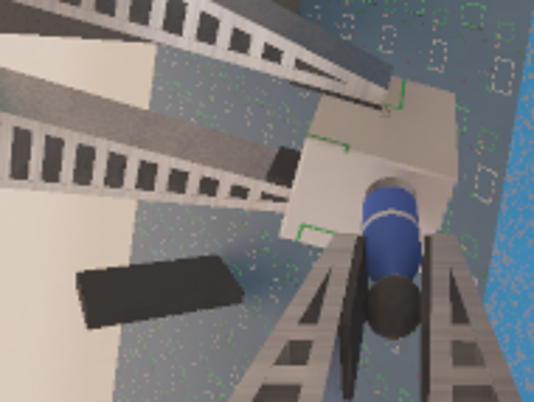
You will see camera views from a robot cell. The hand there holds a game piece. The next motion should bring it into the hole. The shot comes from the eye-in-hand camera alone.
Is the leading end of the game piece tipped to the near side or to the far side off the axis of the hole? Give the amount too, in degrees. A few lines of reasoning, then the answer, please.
If it were straight, the game piece would be seen about 37° from end-on
It's seen about 39° from end-on
Its tail end leans 39 - 37 = 2° to the far side, so its leading end points to the near side
Answer: 2° to the near side

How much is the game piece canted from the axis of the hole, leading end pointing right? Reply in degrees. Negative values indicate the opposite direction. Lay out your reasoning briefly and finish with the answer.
Leading end at (389, 207)
30 mm back along its center line: (394, 314)
If it were straight, that would be at (377, 309)
The difference has a component of 17.2 px right
At about 5.47 px/mm, that's 17.2 / 5.47 = 3.1 mm
Its tail end leans asin(3.1 / 30) = 6° that way, so its leading end points left
Answer: -6

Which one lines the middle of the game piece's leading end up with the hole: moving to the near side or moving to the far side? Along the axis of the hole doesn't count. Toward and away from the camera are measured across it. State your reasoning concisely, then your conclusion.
Leading end at (389, 207), hole at (391, 200)
Gap along the axis ≈ 5.6 mm
Pushed straight in, it lands at (391, 192)
Its miss has a component of 7.6 px to the near side
Scale that way ≈ 3.56 px/mm
Offset = 7.6 / 3.56 = 2.1 mm
Answer: far side

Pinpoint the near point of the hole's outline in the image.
(393, 177)

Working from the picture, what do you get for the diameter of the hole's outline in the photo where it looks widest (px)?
54

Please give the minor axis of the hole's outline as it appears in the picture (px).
44

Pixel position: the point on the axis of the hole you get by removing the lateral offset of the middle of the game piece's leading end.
(389, 215)

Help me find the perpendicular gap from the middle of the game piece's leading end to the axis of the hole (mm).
2.1
